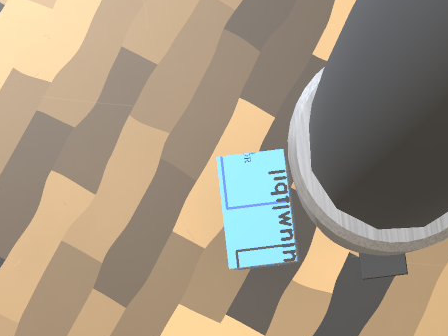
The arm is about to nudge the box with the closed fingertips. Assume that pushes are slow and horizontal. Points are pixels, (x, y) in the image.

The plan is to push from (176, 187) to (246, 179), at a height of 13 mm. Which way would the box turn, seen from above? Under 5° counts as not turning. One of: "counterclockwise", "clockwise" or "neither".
clockwise
